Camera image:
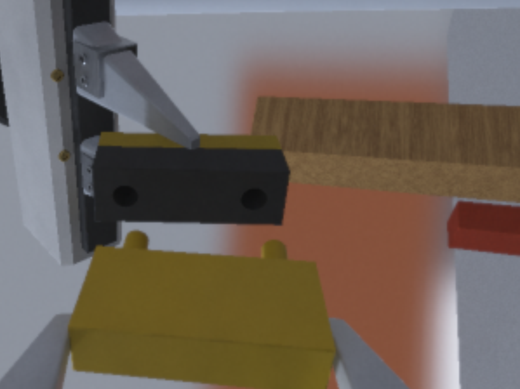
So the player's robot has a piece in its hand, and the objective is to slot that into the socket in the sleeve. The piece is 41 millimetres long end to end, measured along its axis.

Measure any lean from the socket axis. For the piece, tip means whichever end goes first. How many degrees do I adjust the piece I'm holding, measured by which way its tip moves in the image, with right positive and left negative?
-5°
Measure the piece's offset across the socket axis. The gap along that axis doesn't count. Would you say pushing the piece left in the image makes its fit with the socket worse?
No
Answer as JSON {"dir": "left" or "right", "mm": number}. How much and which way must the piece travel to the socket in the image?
{"dir": "left", "mm": 3}
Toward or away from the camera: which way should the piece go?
Toward the camera
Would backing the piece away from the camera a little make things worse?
Yes
